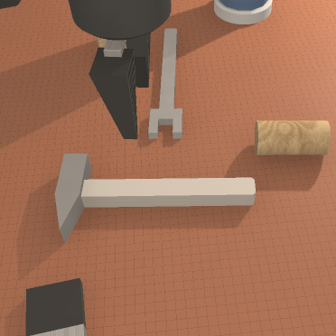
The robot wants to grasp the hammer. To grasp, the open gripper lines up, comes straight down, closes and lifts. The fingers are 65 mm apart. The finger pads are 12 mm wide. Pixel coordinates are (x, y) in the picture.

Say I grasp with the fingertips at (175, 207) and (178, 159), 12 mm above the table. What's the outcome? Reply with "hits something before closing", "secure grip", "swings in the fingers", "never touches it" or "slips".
swings in the fingers
